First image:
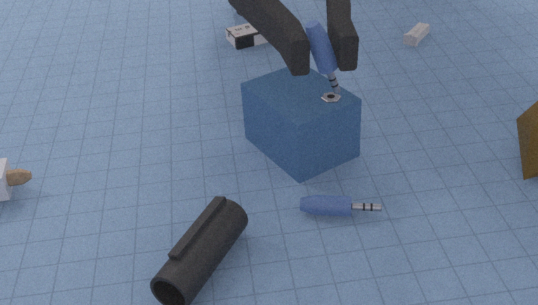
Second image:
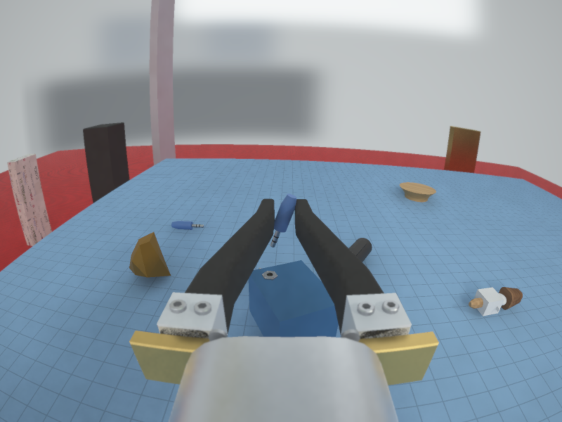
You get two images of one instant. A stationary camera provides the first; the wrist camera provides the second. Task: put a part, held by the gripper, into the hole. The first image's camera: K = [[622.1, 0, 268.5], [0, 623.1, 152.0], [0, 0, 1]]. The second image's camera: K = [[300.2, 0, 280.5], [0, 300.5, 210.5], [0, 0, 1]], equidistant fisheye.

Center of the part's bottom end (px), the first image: (337, 92)
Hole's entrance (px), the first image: (330, 96)
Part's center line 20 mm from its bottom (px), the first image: (324, 57)
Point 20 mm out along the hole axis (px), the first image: (331, 60)
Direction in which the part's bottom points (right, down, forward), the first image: [0.36, 0.73, 0.59]
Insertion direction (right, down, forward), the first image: [0.05, 0.81, 0.58]
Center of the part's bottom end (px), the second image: (272, 246)
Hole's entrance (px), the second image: (269, 274)
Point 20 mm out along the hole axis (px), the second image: (270, 247)
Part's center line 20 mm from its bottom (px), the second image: (282, 220)
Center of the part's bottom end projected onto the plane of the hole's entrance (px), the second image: (272, 261)
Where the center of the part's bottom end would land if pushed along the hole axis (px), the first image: (337, 113)

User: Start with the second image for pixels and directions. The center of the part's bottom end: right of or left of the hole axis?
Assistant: Right

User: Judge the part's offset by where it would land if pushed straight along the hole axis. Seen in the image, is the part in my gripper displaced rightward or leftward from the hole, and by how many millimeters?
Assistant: Rightward, 1.4 mm

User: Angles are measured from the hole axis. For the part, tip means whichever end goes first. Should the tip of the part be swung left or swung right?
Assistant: It should be swung right.

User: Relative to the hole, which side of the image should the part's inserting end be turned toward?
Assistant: Right

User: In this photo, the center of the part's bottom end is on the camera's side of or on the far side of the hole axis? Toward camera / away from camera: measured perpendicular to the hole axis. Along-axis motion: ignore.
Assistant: Far side
